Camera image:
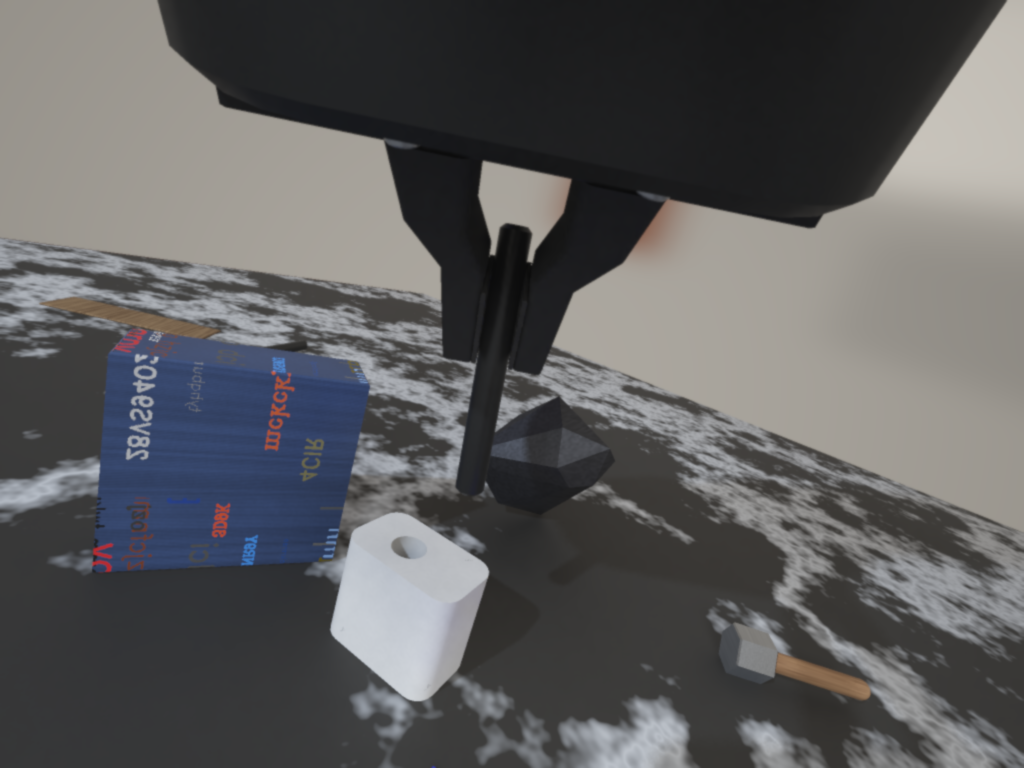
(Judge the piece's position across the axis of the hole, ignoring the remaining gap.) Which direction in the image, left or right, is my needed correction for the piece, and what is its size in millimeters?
Left, 11.0 mm

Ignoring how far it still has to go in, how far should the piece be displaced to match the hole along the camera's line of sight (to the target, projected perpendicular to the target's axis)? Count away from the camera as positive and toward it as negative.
+3.7 mm

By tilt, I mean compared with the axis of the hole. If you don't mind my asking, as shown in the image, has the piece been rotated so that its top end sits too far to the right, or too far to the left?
Its top end sits 5.4° too far to the left.

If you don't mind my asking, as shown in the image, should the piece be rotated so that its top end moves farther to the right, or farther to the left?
Its top end should move 5.4° farther to the right.
